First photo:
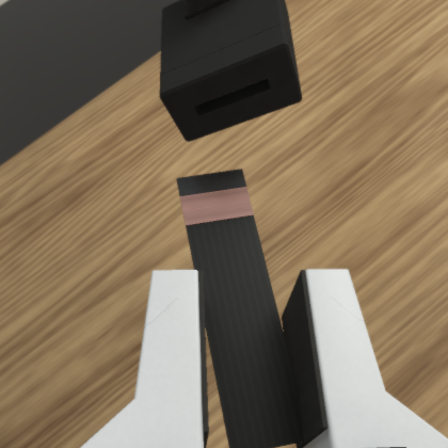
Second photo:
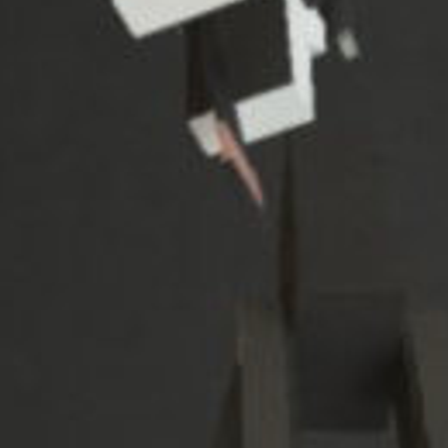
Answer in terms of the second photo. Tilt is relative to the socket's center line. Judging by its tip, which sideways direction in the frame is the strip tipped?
Right
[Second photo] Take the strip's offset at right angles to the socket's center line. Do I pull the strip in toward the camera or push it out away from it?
Pull it in toward the camera, 7.1 mm.
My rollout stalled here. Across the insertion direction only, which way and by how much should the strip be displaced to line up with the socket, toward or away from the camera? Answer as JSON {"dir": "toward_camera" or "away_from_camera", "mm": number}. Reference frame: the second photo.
{"dir": "toward_camera", "mm": 7.1}
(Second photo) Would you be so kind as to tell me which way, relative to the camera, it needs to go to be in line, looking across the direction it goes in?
Toward the camera
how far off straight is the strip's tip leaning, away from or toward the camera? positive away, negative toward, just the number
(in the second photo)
+7°
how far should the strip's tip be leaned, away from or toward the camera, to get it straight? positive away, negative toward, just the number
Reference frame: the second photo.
-7°
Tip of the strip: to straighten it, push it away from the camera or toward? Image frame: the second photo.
Toward
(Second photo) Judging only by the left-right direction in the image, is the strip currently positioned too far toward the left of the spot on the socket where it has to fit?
Yes
